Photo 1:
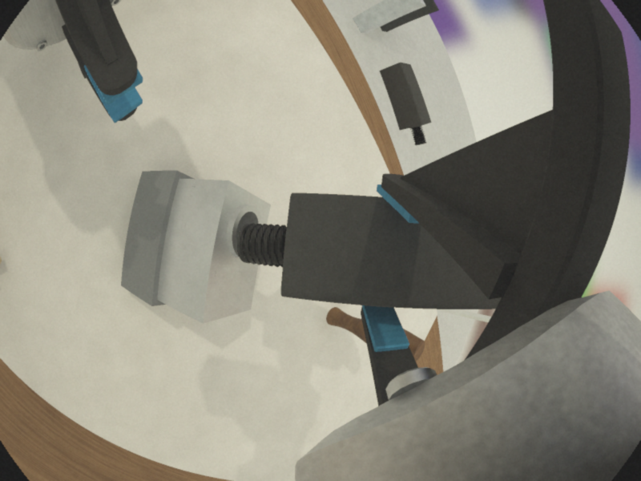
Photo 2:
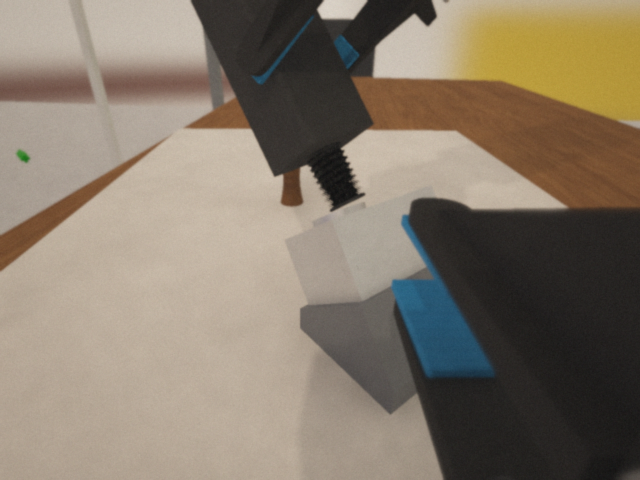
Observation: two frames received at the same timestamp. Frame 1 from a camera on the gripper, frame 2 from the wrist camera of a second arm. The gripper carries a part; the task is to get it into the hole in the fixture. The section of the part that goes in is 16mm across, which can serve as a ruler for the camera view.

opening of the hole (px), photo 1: (248, 231)
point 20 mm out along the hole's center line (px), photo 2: (319, 163)
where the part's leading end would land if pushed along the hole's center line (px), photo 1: (243, 242)
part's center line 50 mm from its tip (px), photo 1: (378, 253)

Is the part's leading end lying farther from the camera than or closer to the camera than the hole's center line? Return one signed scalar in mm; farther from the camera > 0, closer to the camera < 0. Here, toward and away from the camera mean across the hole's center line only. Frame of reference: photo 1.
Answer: -2.1
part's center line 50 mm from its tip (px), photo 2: (290, 85)
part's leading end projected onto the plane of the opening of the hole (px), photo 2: (349, 207)

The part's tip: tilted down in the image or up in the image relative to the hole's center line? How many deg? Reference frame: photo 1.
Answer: down, 6.0 degrees

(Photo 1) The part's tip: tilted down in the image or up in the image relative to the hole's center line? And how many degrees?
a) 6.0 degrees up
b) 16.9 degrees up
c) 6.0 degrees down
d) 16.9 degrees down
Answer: c

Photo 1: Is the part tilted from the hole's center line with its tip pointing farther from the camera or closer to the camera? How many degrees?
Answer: closer, 1.4 degrees

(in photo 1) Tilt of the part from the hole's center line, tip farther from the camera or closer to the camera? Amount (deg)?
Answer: closer, 1.4 degrees
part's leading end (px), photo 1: (246, 243)
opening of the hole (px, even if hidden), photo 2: (338, 212)
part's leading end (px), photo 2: (348, 203)
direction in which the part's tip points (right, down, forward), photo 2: [0.44, 0.90, 0.05]

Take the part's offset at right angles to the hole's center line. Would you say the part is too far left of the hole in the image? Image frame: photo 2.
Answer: No

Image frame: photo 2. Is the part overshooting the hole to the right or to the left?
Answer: right

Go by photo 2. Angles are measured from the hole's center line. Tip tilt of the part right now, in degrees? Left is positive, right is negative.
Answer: -5.6°

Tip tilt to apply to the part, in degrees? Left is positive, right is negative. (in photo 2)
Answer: +5.6°
